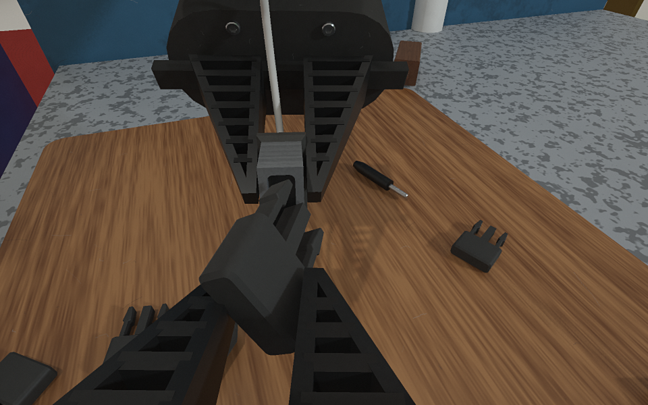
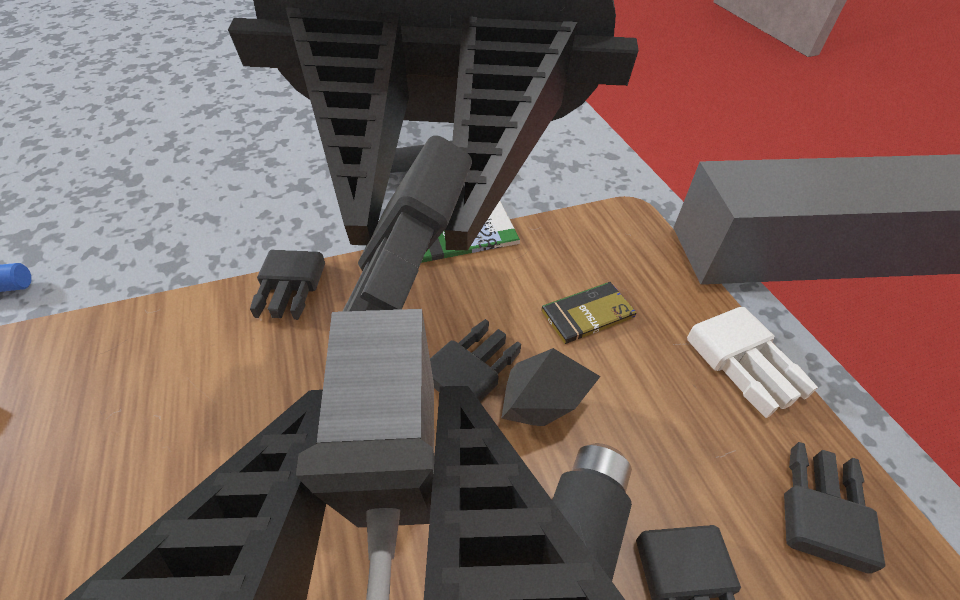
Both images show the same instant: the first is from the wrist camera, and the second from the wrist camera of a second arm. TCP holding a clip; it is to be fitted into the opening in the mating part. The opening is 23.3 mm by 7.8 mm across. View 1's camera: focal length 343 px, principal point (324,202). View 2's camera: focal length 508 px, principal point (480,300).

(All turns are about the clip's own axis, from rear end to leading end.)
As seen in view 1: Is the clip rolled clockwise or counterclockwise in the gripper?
counterclockwise

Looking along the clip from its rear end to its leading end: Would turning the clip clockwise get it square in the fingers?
yes

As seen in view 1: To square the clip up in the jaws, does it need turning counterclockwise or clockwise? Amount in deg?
28.7 degrees clockwise

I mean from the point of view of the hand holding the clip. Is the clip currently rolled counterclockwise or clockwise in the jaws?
counterclockwise

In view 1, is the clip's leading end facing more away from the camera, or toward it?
away
